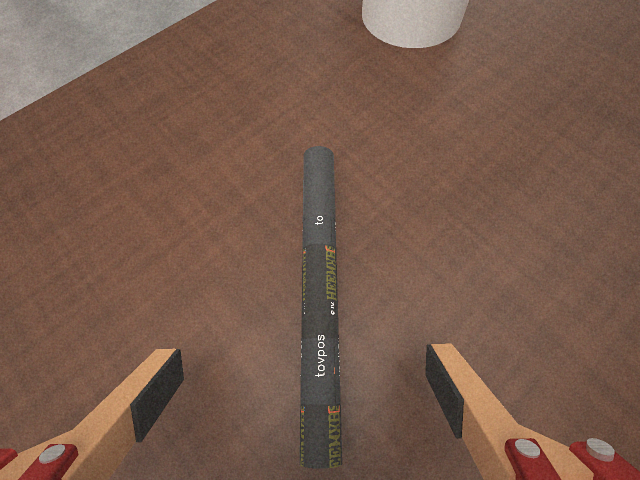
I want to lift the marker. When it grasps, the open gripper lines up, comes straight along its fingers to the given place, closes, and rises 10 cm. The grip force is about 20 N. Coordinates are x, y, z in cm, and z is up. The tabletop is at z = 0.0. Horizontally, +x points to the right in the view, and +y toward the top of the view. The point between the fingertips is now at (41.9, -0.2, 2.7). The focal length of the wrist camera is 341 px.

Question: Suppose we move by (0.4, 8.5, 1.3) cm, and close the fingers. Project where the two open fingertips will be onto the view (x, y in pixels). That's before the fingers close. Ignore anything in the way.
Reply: (212, 150) and (418, 143)

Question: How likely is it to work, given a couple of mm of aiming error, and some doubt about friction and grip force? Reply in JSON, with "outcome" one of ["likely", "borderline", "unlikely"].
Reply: {"outcome": "unlikely"}
